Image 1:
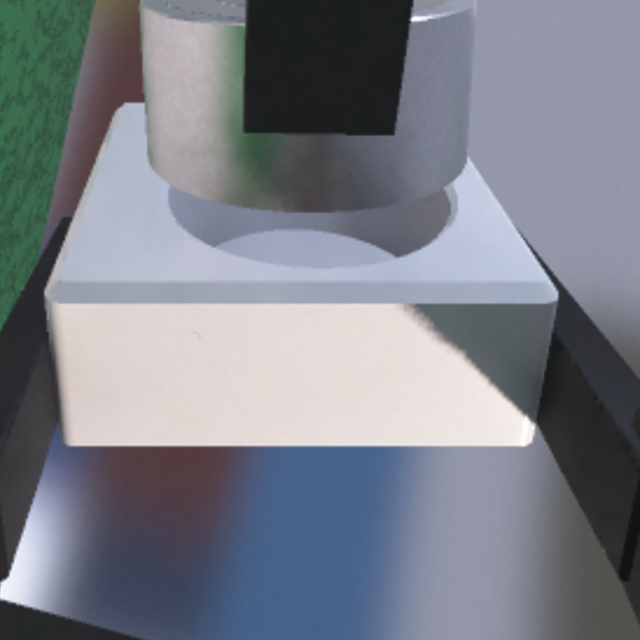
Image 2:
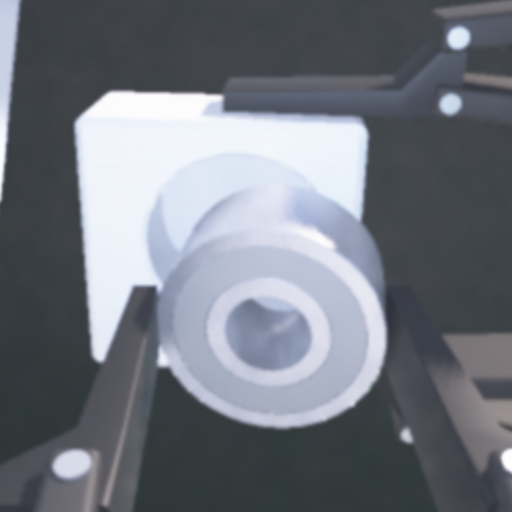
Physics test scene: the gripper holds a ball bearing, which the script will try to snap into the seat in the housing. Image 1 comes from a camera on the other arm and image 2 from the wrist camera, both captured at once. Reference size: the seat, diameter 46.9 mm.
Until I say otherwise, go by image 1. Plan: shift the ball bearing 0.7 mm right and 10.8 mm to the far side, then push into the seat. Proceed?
No. Swing the ball bearing's back end 5° to the near side, pivoting on its leading end. Then make that move, and slide it straight in.
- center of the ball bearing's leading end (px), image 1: [304, 147]
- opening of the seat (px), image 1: [307, 184]
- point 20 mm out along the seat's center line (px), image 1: [311, 72]
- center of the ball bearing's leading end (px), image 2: [280, 277]
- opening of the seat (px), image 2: [238, 246]
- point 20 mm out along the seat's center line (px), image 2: [231, 286]
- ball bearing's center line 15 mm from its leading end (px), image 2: [272, 313]
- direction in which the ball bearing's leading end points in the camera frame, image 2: [0.16, -0.36, 0.92]
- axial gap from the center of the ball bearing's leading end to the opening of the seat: 11.9 mm
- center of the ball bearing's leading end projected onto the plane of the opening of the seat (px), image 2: [281, 254]
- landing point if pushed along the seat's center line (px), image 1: [301, 217]
